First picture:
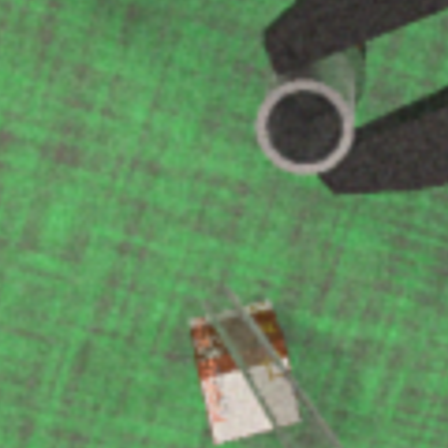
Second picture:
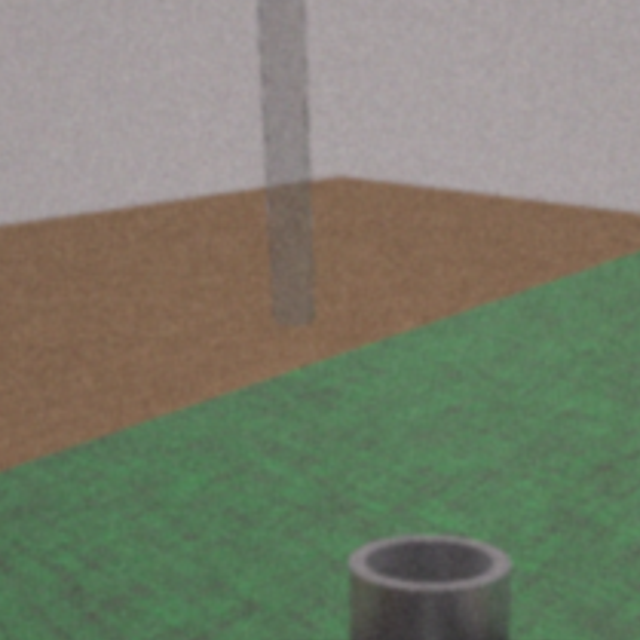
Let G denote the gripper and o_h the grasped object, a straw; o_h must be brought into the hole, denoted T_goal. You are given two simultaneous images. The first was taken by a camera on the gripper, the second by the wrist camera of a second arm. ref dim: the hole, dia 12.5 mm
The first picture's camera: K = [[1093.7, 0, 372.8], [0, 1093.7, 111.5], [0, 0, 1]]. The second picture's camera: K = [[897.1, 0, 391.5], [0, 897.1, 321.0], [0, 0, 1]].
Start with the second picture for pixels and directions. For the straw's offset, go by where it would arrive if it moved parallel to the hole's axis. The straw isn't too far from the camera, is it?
Yes, it is.
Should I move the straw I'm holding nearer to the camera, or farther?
I should move it nearer.
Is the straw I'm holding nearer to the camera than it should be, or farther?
It's farther than it should be.
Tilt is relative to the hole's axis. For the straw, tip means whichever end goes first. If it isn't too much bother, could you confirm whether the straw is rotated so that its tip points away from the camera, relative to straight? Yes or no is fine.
Yes
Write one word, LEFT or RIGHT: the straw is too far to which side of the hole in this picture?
LEFT
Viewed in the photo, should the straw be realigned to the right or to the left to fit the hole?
Right
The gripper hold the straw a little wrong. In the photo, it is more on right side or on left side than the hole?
Left side
